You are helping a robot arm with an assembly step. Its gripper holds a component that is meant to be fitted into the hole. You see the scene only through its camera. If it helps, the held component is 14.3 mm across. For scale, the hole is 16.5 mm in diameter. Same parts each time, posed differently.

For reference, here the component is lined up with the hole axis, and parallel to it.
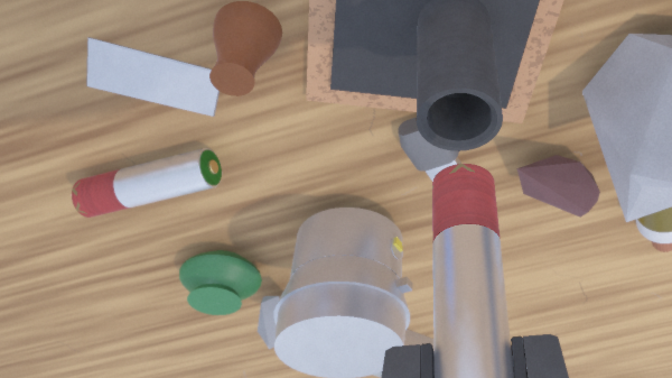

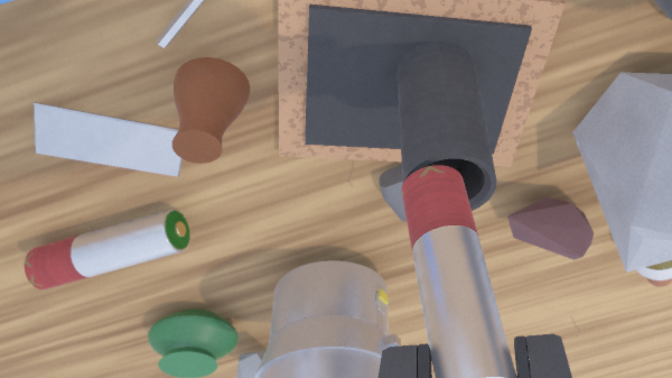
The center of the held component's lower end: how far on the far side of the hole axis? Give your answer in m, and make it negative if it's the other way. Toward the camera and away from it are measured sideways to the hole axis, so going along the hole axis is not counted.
-0.002
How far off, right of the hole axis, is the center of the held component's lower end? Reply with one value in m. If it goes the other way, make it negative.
-0.004

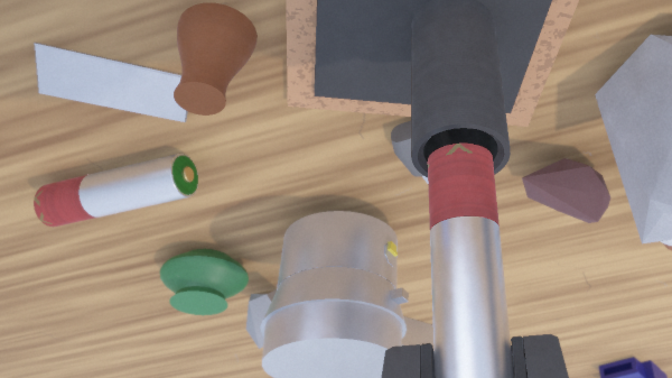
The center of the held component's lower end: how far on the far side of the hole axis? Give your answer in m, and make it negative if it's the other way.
0.000
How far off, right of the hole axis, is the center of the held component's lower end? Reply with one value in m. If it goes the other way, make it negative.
0.000

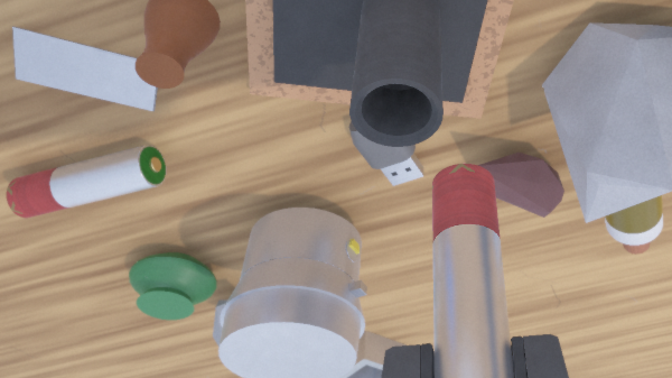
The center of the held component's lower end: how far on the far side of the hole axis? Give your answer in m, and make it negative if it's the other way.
0.009
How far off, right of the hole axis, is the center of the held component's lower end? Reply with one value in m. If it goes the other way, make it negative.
0.015

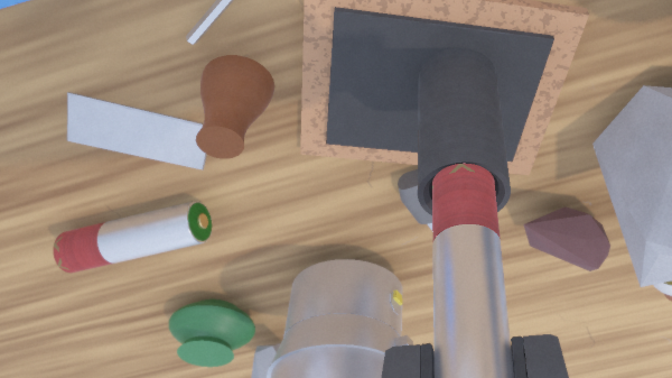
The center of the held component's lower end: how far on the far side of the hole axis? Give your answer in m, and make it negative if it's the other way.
-0.004
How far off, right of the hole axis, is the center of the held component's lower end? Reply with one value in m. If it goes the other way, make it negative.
0.000

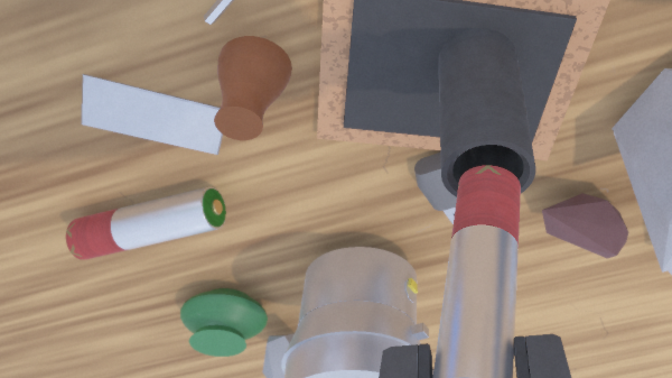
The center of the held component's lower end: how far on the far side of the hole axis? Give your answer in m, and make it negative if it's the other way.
0.002

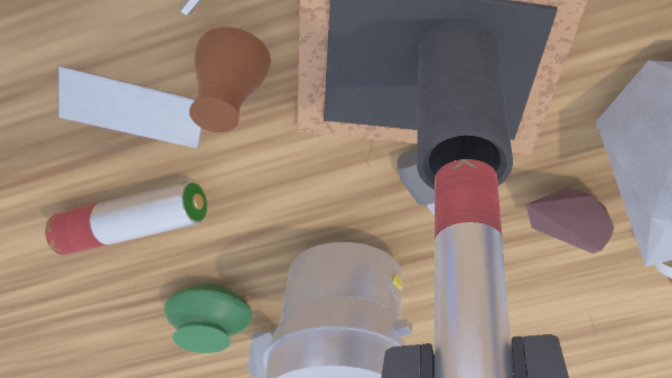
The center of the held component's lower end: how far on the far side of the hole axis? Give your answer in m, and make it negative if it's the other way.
0.003
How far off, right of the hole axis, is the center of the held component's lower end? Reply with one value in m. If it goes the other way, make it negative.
0.000
